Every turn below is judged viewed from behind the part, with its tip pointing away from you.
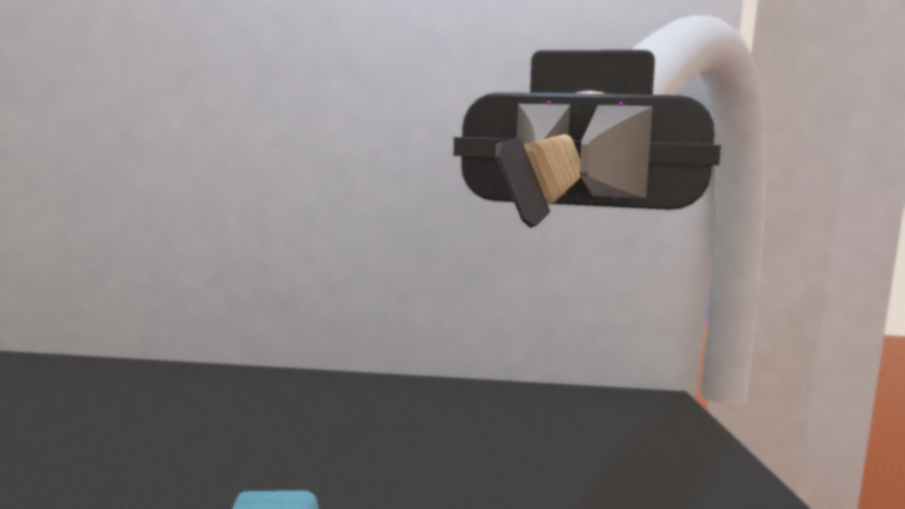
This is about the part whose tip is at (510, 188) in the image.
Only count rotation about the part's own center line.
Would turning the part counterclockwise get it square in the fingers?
yes
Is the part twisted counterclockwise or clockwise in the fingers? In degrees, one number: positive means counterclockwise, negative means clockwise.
-24.6
